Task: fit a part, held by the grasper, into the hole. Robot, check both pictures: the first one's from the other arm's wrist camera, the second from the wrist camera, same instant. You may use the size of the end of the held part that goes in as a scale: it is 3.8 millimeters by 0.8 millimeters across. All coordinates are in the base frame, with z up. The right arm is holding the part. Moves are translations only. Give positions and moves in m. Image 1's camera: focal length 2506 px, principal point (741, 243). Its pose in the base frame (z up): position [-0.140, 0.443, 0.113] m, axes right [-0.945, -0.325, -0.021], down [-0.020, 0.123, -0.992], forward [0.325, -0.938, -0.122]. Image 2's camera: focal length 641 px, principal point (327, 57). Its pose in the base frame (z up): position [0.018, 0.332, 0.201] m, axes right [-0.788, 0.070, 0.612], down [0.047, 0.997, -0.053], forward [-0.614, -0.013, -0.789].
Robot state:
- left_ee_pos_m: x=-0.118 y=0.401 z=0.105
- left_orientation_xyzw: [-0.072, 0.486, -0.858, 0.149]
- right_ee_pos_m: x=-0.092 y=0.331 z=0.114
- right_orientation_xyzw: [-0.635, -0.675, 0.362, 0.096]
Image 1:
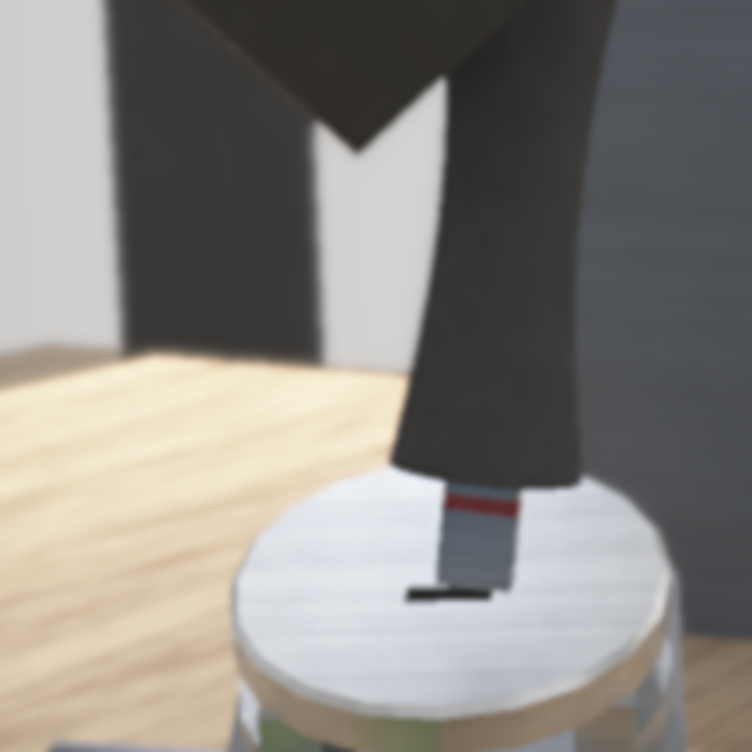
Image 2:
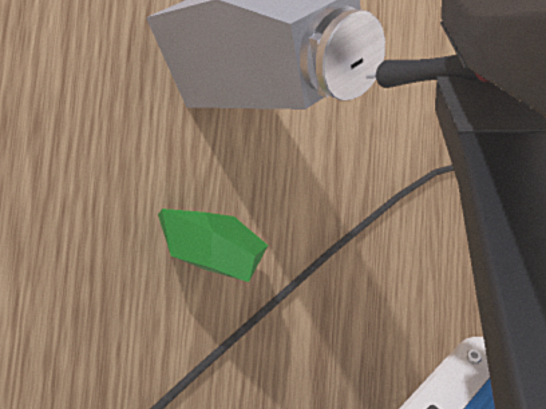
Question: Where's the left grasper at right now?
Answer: x=-0.118 y=0.401 z=0.105

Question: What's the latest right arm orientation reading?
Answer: [-0.635, -0.675, 0.362, 0.096]

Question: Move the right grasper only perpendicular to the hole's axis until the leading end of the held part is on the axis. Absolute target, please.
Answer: x=-0.089 y=0.329 z=0.115
